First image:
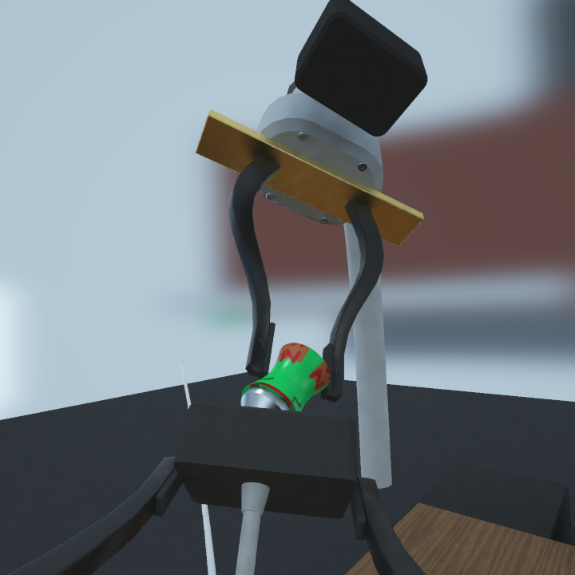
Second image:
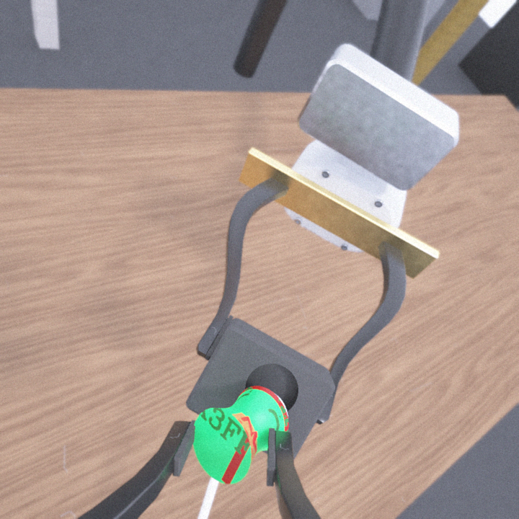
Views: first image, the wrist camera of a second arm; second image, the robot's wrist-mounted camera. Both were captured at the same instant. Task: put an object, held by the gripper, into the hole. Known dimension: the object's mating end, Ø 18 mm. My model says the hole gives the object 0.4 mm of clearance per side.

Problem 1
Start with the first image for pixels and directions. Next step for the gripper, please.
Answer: Swing the object's back end 27° left and 10° closer to the camera, pivoting on its tip. Move the object 1.9 mm right and 6.0 mm closer to the camera. Then slide it straight in.
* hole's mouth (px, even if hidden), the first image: [264, 427]
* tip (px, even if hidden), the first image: [257, 424]
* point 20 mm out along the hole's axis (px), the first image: [272, 366]
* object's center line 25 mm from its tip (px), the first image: [299, 372]
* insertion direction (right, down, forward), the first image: [-0.10, 0.73, -0.67]
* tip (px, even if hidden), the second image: [269, 411]
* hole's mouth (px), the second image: [271, 390]
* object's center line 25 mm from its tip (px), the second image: [226, 441]
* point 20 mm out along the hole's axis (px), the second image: [271, 415]
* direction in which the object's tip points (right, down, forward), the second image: [0.52, 0.01, 0.85]
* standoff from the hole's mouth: 3.2 mm
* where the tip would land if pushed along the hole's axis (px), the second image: [269, 407]
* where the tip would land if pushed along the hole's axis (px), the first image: [256, 434]
